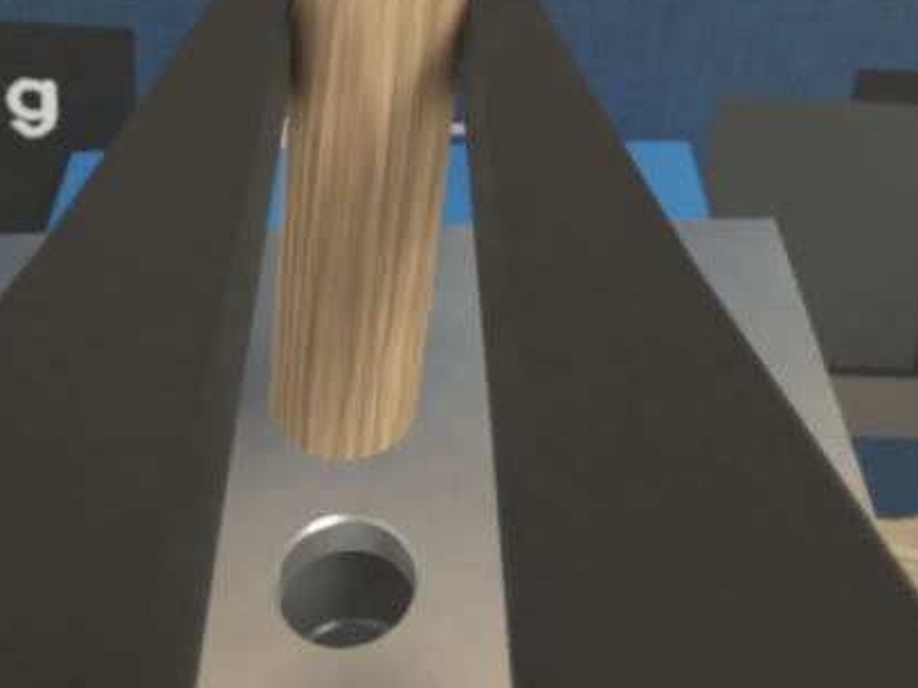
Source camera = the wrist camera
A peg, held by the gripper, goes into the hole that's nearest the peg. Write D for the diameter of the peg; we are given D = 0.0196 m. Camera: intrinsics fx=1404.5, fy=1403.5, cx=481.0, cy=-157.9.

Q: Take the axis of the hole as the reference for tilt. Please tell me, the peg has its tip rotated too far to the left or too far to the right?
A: Too far to the left.
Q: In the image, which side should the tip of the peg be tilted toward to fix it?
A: Right
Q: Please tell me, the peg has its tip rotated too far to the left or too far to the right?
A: Too far to the left.
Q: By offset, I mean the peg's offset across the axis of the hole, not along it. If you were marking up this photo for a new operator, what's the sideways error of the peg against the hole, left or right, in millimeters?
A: Right, 1 mm
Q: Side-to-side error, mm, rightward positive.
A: 1 mm
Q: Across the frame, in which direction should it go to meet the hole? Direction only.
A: left
